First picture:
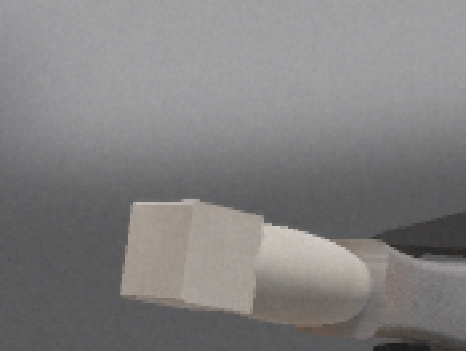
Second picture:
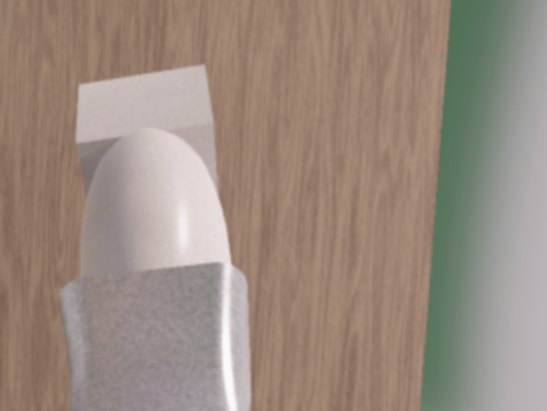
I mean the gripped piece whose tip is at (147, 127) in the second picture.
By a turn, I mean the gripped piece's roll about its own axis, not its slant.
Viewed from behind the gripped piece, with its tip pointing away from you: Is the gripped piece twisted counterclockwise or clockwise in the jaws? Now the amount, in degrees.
counterclockwise, 10°
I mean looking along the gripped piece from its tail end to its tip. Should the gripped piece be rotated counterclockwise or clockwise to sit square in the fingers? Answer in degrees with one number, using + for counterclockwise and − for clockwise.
-10
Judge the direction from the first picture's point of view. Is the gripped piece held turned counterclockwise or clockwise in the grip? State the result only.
clockwise
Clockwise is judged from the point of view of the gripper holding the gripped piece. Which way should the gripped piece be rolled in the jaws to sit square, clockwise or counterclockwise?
clockwise
